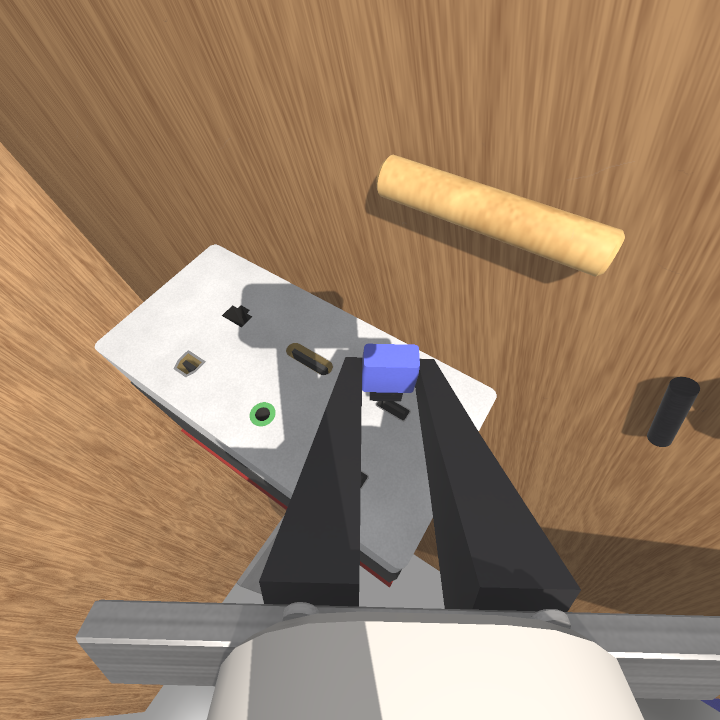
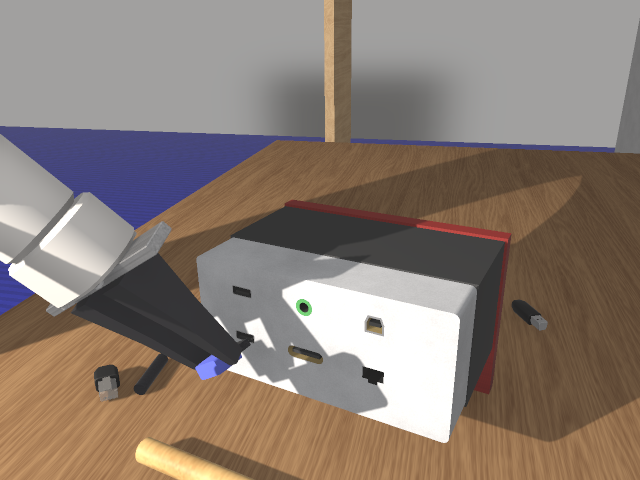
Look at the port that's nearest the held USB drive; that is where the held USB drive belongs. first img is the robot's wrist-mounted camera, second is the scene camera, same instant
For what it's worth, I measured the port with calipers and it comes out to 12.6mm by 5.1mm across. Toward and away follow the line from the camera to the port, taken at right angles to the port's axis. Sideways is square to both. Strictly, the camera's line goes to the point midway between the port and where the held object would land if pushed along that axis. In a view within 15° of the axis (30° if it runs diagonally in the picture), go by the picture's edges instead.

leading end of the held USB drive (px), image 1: (385, 395)
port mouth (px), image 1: (393, 407)
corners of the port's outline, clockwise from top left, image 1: (382, 394), (410, 410), (403, 421), (376, 404)
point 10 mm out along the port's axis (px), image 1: (394, 396)
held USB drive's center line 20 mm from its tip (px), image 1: (389, 371)
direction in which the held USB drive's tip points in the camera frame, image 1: [-0.01, 0.50, 0.87]
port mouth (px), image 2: (245, 336)
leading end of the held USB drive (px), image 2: (242, 343)
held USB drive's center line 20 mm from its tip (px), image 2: (220, 360)
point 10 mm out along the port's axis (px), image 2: (235, 344)
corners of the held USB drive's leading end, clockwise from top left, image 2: (234, 342), (247, 337), (251, 344), (238, 349)
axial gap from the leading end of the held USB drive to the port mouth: 7.4 mm
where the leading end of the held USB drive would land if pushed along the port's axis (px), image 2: (250, 337)
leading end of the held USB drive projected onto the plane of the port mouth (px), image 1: (384, 403)
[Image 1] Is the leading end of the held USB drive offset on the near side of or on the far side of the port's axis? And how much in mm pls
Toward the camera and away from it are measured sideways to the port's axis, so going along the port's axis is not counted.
1.2 mm to the far side
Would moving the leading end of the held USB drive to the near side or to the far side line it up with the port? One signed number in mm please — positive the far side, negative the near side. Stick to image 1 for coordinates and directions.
-1.2
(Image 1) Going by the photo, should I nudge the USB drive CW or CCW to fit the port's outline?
Nudge it 32° CW.
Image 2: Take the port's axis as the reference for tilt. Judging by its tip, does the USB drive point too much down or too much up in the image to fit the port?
down
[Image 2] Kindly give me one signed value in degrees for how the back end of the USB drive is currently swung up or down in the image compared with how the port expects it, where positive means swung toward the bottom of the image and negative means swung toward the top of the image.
-2°
